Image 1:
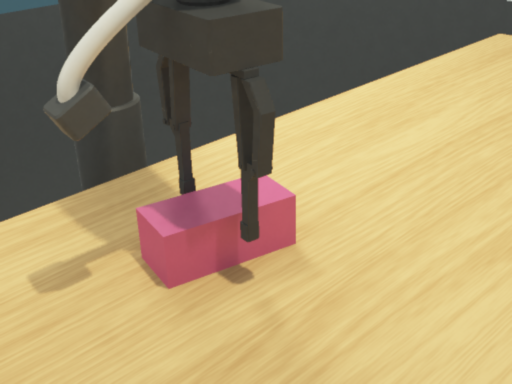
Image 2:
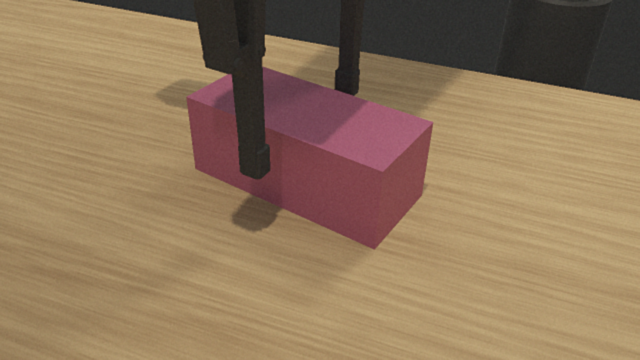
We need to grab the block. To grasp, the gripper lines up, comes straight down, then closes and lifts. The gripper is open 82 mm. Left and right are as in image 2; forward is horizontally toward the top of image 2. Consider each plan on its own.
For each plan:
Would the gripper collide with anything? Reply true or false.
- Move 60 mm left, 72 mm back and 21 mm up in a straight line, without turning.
true
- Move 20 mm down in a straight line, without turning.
false
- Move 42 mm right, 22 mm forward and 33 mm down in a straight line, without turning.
true
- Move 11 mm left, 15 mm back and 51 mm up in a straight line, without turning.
false
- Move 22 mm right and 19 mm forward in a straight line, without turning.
true
